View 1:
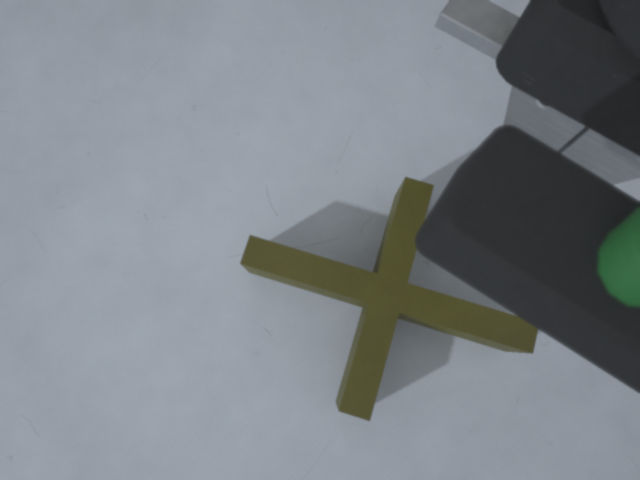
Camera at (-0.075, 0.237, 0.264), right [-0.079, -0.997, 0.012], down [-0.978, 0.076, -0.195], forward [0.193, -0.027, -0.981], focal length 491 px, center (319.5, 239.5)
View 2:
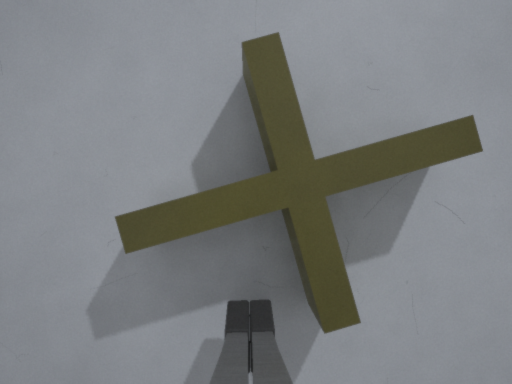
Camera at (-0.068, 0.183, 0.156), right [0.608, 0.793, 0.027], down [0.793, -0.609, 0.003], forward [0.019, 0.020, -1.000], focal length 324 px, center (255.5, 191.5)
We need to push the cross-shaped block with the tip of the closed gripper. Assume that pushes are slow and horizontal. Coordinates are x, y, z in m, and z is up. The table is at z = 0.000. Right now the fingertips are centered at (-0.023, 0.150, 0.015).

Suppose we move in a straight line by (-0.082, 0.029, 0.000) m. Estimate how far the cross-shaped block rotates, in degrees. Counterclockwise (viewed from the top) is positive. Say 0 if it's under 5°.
-38

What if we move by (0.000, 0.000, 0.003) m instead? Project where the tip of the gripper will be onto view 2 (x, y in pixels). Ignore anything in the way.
(249, 322)

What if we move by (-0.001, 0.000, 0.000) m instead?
(248, 317)

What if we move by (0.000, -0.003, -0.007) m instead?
(245, 316)

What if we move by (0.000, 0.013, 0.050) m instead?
(287, 360)
